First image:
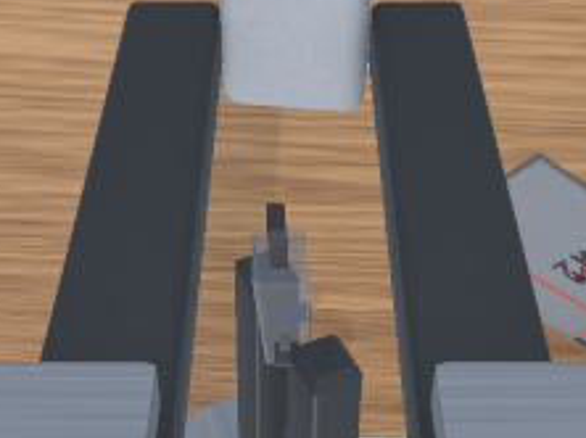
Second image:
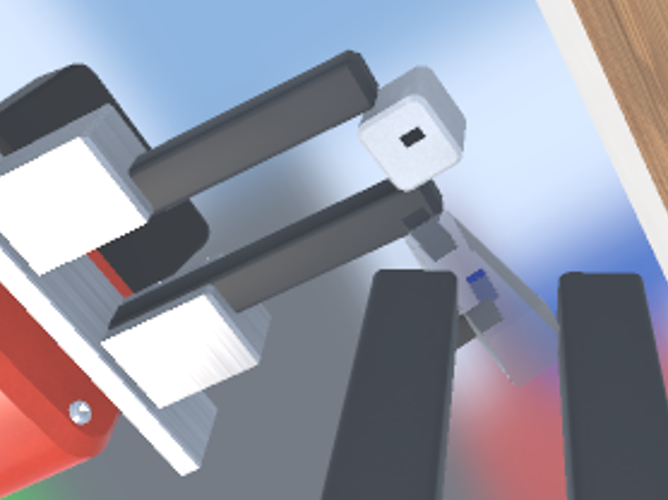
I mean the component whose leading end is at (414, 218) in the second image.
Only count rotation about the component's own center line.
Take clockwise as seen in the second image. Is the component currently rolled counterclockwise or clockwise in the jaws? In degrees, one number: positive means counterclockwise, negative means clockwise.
28
